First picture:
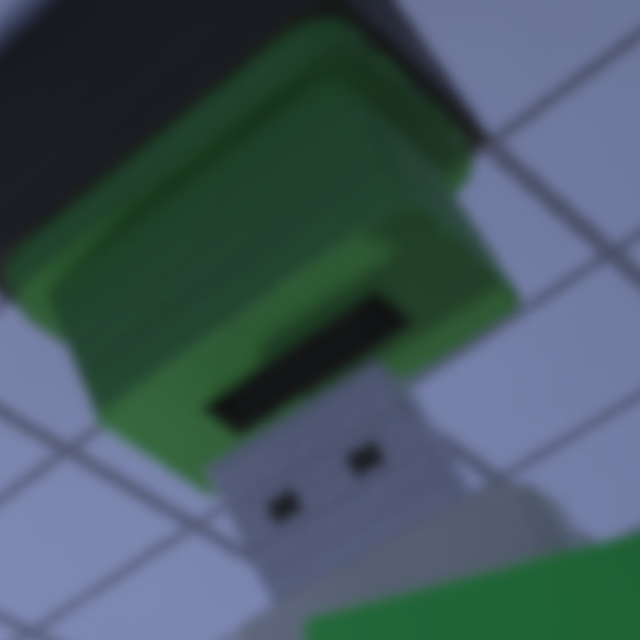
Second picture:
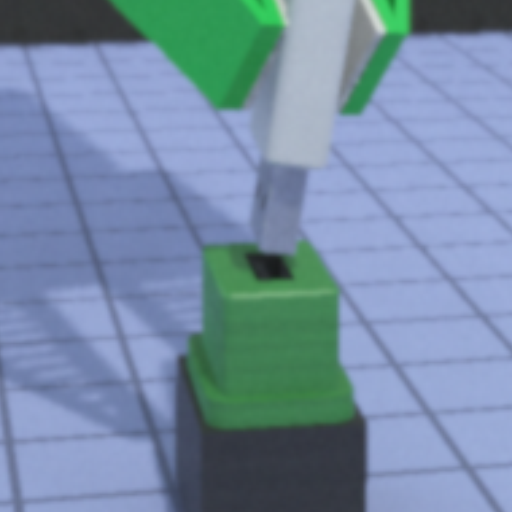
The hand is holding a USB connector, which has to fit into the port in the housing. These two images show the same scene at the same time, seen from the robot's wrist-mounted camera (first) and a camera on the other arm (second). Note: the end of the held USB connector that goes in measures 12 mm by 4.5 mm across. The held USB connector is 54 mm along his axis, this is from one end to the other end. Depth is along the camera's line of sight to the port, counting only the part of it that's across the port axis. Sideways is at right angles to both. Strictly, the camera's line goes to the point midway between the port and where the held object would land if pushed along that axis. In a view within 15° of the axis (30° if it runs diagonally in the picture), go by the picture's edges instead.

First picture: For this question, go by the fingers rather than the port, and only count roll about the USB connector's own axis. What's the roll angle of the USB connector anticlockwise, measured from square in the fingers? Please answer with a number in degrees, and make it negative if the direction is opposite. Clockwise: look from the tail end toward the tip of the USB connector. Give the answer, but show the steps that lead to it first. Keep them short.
Across its tip, its midline runs from [218, 476] to [392, 368]
Square in the fingers, that would run from [237, 481] to [373, 361]
So it's rolled about 20° clockwise
So: -20
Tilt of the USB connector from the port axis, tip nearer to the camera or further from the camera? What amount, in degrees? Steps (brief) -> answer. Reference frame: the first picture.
If it were straight, the USB connector would be seen about 53° from end-on
It's seen about 61° from end-on
Its tail end leans 61 - 53 = 8° further from the camera, so its tip points nearer to the camera
So: 8° nearer
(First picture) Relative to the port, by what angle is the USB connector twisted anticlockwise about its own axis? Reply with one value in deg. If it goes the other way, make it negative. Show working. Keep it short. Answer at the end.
Across its tip, its midline runs from [218, 476] to [392, 368]
Matched to the port, that would run from [219, 476] to [391, 367]
So it's rolled about 1° clockwise
So: -1
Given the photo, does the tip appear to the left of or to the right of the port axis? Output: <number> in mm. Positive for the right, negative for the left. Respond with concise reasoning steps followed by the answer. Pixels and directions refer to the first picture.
Tip at [302, 424], port at [305, 366]
Gap along the axis ≈ 3.9 mm
Pushed straight in, it lands at [281, 382]
Its miss has a component of 28.3 px to the left
Scale that way ≈ 17.34 px/mm
Offset = 28.3 / 17.34 = 1.6 mm
So: -1.6
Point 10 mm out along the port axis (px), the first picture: [362, 477]
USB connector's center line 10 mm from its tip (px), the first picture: [370, 547]
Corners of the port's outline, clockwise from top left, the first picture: [199, 408], [376, 289], [416, 322], [240, 437]
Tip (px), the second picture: [271, 240]
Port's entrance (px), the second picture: [268, 266]
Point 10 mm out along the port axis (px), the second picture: [269, 190]
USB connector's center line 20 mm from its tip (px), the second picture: [296, 89]
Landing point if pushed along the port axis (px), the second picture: [271, 269]
